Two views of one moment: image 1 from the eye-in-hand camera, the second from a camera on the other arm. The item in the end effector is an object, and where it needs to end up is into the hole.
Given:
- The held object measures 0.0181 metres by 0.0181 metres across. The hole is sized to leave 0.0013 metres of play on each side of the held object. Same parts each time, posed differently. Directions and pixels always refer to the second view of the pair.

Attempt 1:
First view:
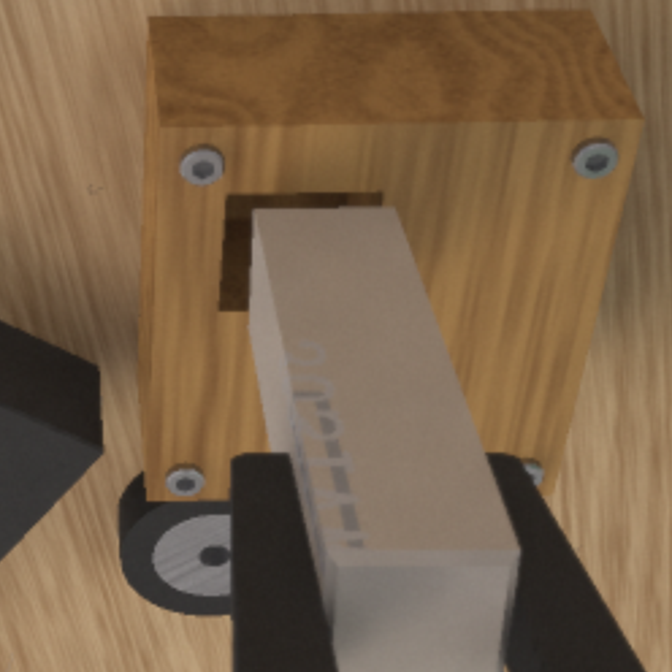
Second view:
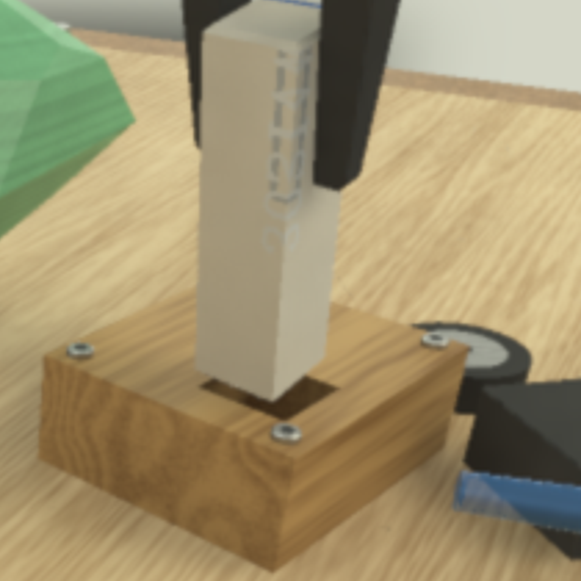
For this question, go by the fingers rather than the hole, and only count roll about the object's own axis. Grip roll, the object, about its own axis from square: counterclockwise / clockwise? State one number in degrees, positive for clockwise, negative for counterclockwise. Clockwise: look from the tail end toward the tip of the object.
0

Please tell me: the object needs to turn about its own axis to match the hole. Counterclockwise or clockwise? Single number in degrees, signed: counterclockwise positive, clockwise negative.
0

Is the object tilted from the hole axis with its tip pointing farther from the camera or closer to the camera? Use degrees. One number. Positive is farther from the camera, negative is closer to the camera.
+10
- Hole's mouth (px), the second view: [268, 387]

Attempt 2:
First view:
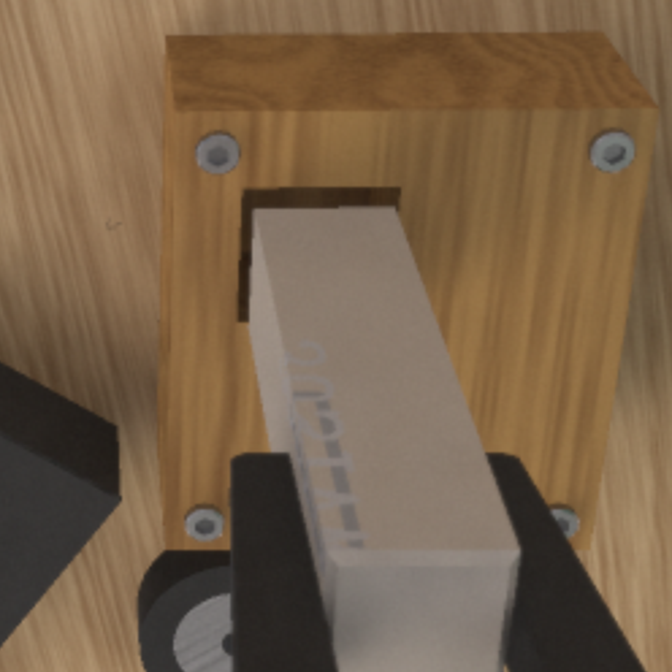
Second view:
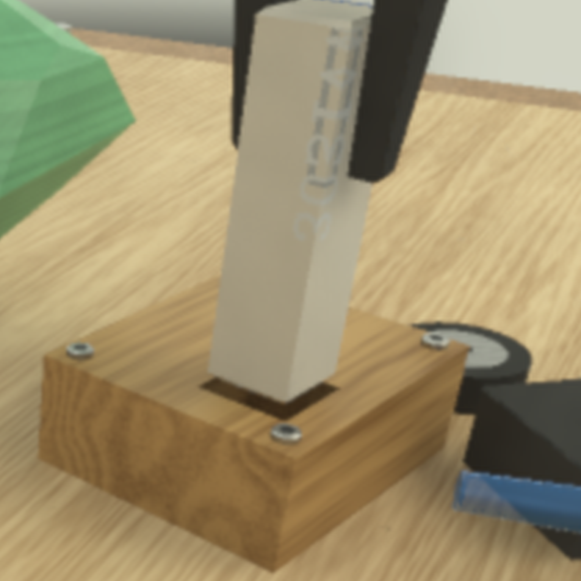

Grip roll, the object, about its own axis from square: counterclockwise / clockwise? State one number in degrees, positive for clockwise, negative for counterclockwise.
0

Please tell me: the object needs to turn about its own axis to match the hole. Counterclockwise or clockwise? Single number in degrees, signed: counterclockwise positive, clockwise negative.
0

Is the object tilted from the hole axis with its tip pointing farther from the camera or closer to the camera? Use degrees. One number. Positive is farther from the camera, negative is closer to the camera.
0

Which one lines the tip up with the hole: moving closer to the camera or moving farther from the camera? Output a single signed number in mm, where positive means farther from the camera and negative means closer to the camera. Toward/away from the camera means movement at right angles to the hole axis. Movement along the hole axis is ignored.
0.0
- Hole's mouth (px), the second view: [268, 387]

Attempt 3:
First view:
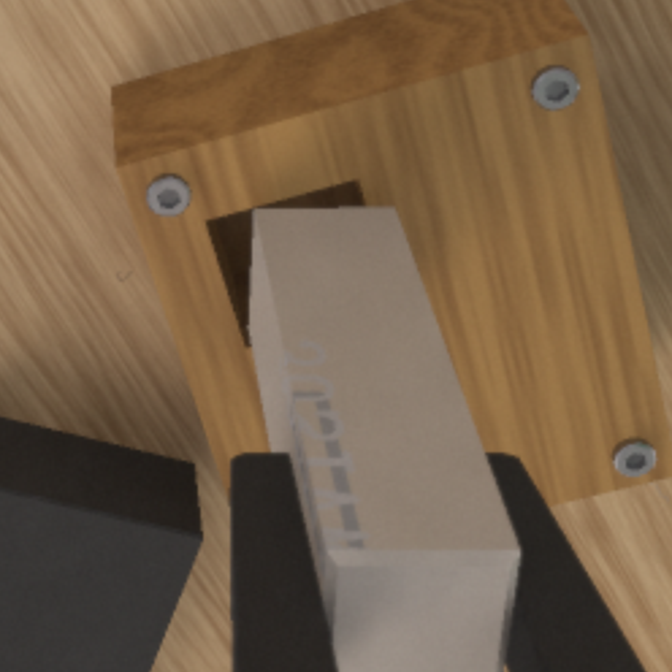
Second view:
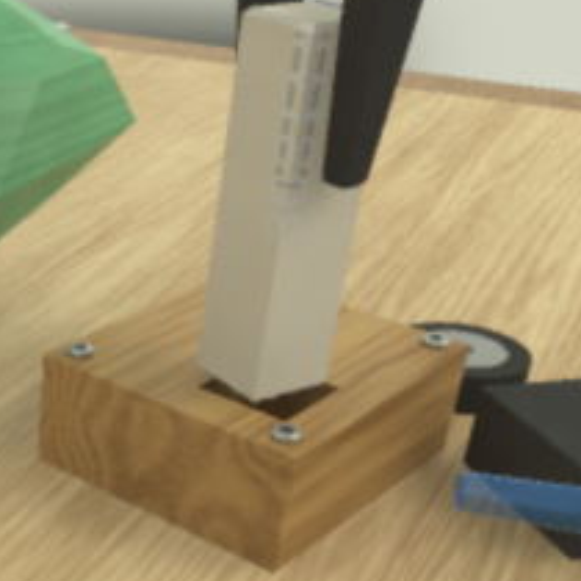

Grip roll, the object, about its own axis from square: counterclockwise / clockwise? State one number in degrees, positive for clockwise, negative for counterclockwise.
0

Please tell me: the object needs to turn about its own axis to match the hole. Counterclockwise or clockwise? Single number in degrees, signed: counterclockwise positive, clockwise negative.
+17

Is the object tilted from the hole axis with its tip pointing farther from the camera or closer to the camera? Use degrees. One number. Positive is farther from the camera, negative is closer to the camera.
0

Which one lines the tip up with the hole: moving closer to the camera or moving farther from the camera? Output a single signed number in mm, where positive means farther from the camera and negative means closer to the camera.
-1.0
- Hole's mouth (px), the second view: [268, 387]

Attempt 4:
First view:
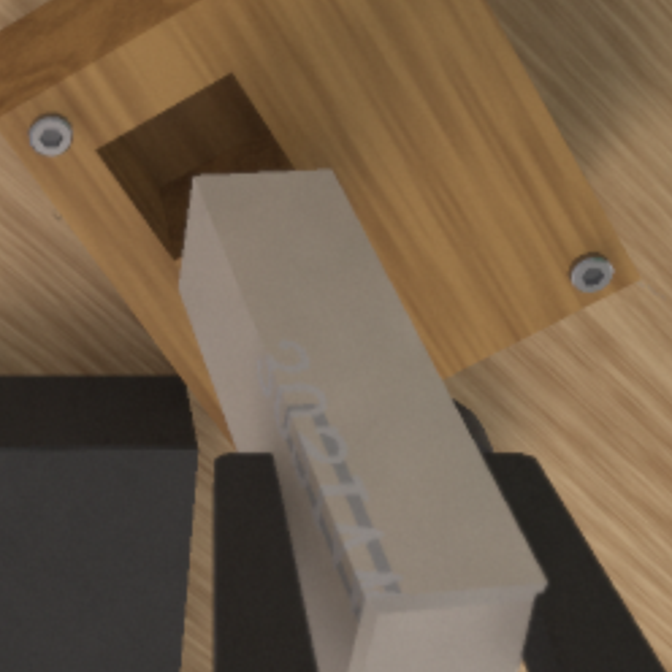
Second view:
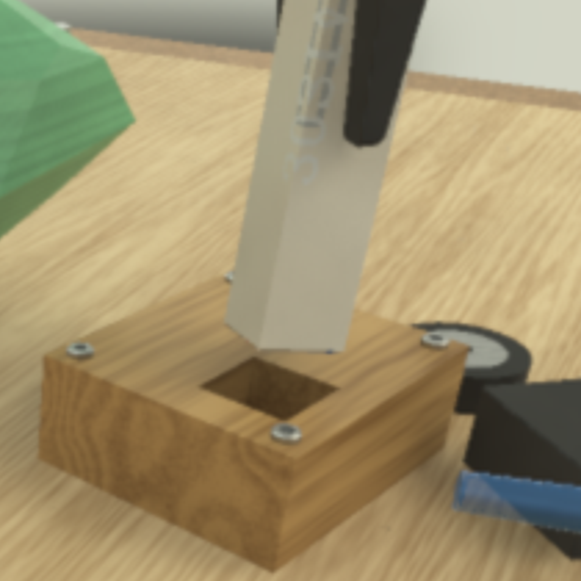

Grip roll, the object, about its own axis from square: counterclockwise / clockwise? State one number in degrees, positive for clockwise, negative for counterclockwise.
+4

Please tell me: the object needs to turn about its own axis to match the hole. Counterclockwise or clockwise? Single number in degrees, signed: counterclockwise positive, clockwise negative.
+35

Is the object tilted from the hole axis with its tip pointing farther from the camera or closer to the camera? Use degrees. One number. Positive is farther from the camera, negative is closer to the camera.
-9

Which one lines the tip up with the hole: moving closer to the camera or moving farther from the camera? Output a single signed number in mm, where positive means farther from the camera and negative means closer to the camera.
-7.1
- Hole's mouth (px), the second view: [268, 387]

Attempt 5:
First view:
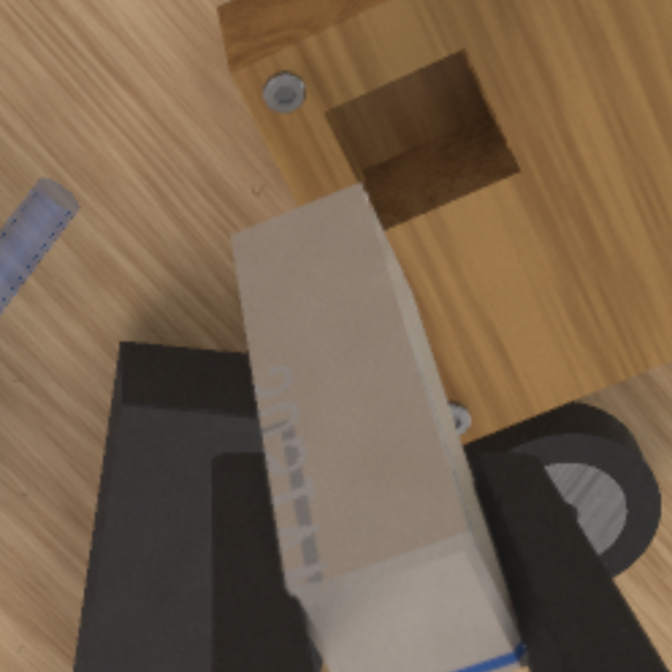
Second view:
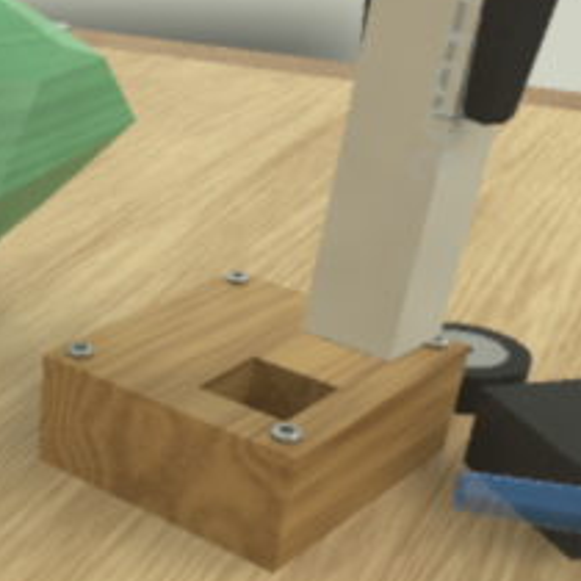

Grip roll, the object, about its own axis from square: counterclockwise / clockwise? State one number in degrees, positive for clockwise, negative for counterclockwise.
-26

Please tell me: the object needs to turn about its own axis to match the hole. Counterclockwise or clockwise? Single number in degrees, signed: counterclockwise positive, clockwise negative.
+1

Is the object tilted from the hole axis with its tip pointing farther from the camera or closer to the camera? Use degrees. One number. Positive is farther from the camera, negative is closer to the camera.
-1

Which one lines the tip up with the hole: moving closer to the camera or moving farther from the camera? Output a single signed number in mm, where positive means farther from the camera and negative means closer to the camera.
+7.0
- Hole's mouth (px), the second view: [268, 387]
